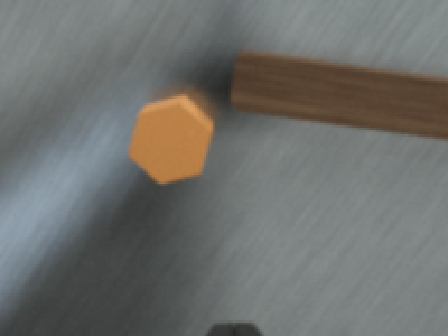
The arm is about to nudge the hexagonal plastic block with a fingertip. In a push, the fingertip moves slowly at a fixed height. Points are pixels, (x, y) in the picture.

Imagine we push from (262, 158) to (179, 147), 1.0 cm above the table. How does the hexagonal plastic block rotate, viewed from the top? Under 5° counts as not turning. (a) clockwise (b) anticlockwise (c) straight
a
